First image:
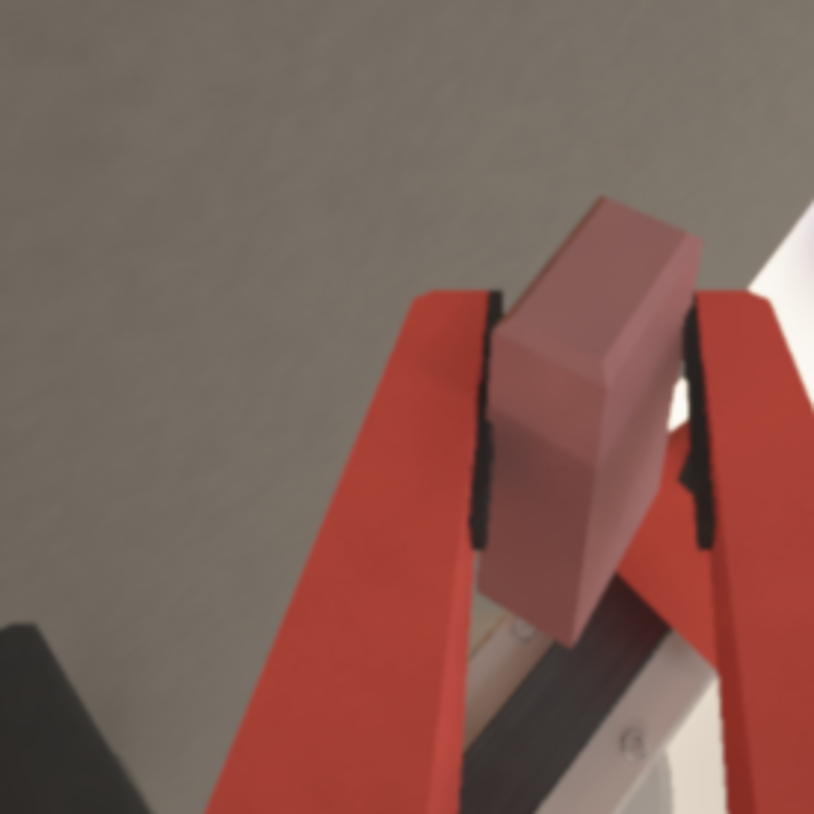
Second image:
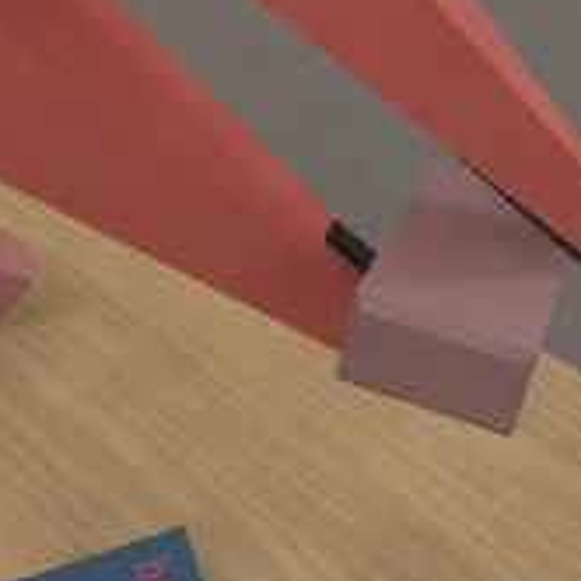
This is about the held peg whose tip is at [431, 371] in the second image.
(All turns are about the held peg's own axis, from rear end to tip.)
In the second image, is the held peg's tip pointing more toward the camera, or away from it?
toward
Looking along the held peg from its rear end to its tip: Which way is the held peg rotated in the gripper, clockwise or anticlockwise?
clockwise
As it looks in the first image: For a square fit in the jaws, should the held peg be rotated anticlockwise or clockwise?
anticlockwise
